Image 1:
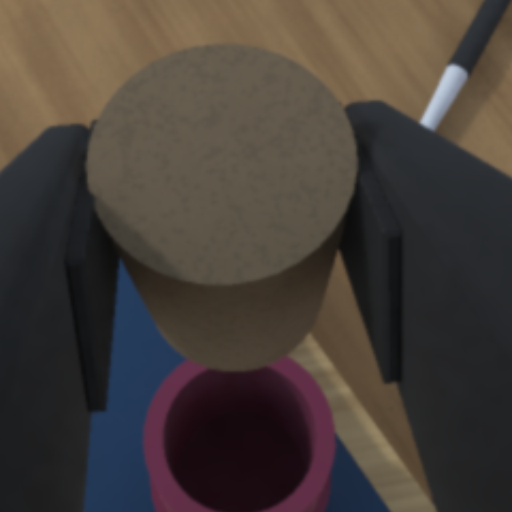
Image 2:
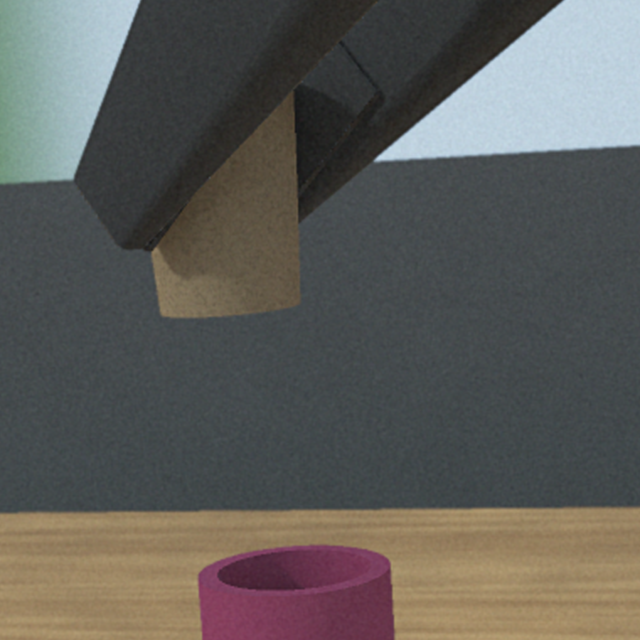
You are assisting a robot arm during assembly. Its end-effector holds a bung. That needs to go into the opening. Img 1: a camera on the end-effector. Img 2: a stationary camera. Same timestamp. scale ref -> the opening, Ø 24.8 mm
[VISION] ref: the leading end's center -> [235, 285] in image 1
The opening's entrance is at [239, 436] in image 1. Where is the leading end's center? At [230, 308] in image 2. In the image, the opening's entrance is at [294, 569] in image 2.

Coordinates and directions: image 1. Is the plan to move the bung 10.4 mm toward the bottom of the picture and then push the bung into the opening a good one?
Yes. It's already straight, so go ahead.
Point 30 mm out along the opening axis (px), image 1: [238, 389]
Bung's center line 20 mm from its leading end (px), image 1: [229, 223]
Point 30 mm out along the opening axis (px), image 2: [282, 384]
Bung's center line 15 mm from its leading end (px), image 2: [222, 214]
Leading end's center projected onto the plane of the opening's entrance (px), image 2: [248, 561]
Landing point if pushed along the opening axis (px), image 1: [238, 373]
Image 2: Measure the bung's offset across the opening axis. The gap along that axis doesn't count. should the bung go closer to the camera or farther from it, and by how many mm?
closer to the camera, 7.4 mm
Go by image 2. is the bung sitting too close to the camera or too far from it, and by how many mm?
too far from the camera, 7.4 mm
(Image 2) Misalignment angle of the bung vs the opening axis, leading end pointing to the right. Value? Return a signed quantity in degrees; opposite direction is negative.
1
